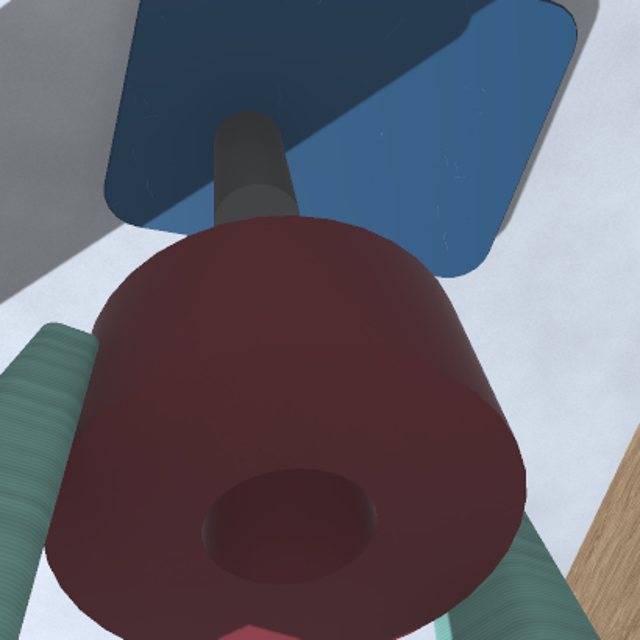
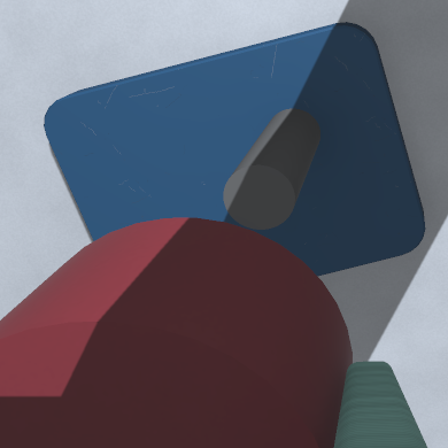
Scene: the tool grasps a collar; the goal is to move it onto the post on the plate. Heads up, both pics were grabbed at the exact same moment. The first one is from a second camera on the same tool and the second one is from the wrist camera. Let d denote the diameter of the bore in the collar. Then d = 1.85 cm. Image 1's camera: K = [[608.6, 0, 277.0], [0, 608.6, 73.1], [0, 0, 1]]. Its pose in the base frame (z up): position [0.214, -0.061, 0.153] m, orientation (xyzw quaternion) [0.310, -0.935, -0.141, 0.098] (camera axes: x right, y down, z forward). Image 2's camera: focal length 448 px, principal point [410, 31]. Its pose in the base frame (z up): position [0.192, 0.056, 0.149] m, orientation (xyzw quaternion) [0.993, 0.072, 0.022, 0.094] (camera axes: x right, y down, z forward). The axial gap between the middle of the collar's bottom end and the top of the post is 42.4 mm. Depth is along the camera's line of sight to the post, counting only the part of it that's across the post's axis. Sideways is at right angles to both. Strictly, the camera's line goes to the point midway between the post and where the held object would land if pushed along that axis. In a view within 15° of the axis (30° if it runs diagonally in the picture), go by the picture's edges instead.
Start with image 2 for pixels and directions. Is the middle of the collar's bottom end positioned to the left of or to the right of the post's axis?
Right
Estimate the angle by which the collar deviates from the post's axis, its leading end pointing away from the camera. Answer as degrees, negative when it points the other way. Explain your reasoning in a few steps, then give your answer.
Leading end at [192, 365]
10 mm back along its center line: [158, 430]
If it were straight, that would be at [159, 433]
The difference has a component of 2.8 px nearer to the camera
At about 6.07 px/mm, that's 2.8 / 6.07 = 0.5 mm
Its tail end leans asin(0.5 / 10) = 3° that way, so its leading end points further from the camera
Final answer: 3
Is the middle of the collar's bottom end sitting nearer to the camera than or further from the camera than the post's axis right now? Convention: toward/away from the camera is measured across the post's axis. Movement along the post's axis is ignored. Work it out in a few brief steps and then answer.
Image 2: leading end at [192, 365], post at [259, 197]
Image 1: leading end at [276, 371], post at [257, 222]
Let g be the gap along the axis, d the offset away from image 2's camera, and s the offset to the right in image 2
s ≈ 3.3 mm
In image 2 it looks 25.7 mm out along the axis: 0.57 g + 0.82 d - 0.02 s = 25.7
In image 1 it looks 19.8 mm out along the axis: 0.54 g - 0.39 d - 0.74 s = 19.8
Solving: g = 42.5 mm, d = 1.9 mm
Final answer: Further
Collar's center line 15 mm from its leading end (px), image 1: [286, 480]
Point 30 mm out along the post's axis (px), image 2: [210, 288]
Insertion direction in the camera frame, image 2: [-0.03, -0.19, 0.98]
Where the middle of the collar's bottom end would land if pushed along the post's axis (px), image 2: [268, 209]
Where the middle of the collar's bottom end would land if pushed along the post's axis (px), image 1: [256, 206]
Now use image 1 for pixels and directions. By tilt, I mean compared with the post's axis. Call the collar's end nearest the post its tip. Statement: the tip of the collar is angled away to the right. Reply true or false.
true
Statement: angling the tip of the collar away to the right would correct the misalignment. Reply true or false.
false
